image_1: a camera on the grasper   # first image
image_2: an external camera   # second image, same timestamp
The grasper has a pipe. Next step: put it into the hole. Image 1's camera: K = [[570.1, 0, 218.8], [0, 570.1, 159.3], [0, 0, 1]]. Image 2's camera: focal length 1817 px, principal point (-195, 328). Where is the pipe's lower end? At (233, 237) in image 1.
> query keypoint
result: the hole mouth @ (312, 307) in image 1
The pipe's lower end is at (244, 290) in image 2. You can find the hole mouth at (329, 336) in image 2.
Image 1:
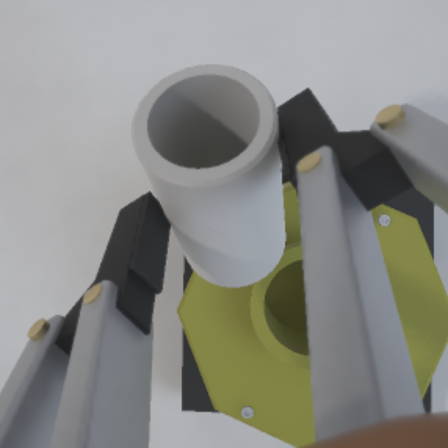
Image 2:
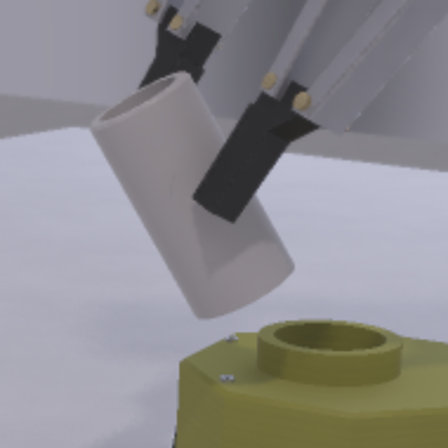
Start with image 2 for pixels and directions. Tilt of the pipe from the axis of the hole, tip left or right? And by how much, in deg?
Right, 30°

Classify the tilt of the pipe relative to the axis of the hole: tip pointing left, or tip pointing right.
Right

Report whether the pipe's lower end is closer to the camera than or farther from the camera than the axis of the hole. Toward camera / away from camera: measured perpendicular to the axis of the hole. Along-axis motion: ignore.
Closer

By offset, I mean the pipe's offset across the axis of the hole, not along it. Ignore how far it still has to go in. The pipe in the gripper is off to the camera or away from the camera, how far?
To the camera, 26 mm.
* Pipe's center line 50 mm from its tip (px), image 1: (210, 149)
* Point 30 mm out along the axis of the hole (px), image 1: (322, 334)
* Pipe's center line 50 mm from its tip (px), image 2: (158, 135)
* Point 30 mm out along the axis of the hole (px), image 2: (336, 235)
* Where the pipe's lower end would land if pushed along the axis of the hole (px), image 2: (241, 354)
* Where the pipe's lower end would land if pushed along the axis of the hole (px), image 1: (236, 230)

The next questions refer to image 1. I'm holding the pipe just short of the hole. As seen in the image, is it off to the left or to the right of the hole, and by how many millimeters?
To the left, 25 mm

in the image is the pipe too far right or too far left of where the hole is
too far left

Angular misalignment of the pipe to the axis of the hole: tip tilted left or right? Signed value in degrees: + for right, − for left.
4

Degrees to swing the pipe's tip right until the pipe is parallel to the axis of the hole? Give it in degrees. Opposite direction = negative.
-4

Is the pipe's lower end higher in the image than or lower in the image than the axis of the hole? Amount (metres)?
Higher, 0.025 m

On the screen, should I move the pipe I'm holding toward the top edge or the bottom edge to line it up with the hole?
bottom
